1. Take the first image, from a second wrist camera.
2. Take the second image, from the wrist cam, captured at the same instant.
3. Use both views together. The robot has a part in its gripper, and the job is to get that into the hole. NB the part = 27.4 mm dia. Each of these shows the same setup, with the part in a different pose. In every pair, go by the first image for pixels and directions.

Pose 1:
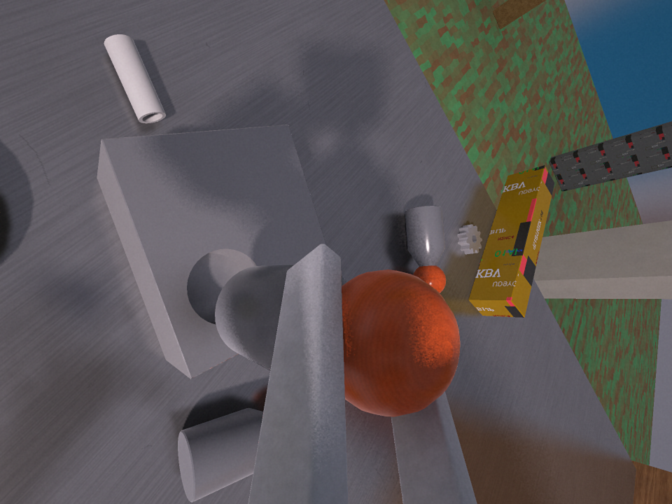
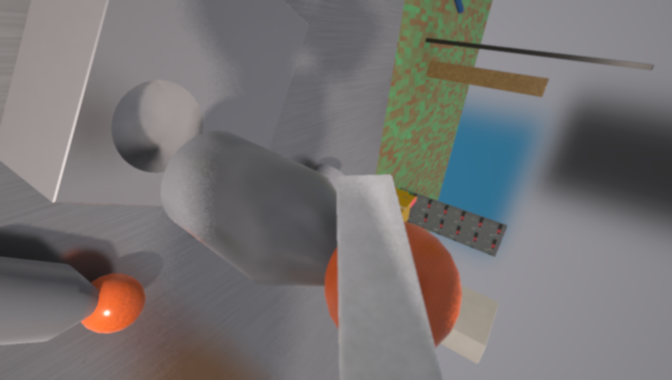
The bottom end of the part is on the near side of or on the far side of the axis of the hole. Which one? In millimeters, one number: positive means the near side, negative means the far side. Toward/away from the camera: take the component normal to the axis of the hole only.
0
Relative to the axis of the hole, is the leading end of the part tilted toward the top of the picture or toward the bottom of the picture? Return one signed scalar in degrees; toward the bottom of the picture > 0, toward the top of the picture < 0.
-3
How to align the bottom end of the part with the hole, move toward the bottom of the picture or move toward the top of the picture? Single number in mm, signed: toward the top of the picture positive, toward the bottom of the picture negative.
8
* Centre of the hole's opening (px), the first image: (227, 286)

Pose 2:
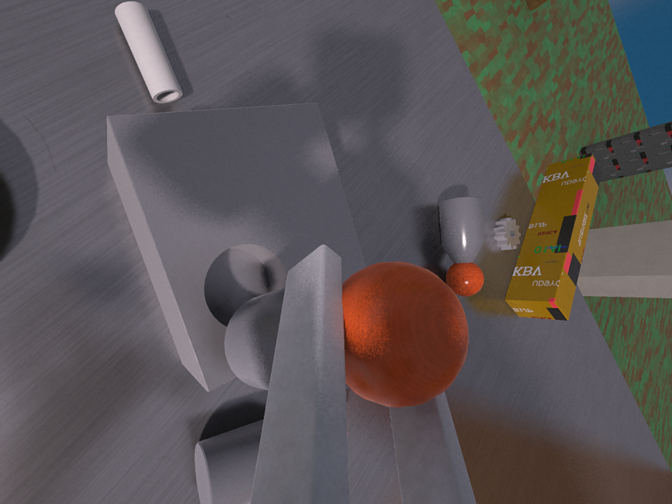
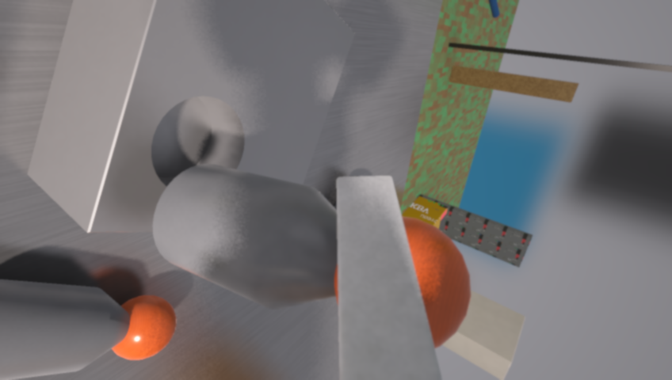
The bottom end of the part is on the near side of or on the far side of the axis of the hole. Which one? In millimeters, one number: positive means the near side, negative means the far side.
-6
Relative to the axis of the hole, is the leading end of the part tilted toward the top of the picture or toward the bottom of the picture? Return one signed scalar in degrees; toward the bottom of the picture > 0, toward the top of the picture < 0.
9
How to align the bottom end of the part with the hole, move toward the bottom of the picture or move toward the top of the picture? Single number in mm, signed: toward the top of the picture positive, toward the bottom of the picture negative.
15
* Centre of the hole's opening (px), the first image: (249, 287)
